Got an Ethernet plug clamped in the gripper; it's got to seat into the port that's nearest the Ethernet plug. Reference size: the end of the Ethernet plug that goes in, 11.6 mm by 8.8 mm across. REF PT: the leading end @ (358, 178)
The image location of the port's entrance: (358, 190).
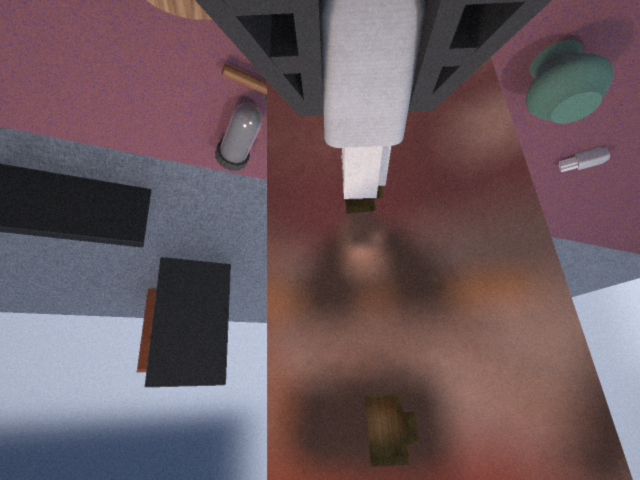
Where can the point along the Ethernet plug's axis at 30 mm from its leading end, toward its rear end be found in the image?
(366, 38)
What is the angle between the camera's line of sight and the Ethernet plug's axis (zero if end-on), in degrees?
43.2°
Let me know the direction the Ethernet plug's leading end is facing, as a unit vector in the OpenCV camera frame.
[0.04, 0.56, 0.83]
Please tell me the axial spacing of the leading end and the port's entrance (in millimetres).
11.7 mm
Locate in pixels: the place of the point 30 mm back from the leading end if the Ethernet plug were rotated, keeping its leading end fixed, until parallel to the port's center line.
(355, 62)
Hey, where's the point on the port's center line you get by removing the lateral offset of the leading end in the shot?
(358, 162)
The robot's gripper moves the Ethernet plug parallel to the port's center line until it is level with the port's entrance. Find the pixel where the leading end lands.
(359, 204)
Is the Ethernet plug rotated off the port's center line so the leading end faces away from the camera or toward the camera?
Toward
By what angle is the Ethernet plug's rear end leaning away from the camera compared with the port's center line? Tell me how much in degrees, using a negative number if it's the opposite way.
10.1
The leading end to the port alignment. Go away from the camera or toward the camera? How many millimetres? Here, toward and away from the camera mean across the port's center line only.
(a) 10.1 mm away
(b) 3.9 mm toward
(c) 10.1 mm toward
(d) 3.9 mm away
d
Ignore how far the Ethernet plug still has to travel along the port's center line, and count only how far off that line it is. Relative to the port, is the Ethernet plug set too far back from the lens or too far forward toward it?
Too far forward toward the lens, 3.9 mm.
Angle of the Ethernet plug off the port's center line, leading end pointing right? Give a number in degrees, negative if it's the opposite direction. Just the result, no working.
-3.4
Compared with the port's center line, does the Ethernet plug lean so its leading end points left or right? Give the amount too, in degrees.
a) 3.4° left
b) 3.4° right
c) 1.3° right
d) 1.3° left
a
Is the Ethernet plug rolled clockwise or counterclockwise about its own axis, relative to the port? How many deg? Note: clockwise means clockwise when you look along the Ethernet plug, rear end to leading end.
Clockwise, 2.0°
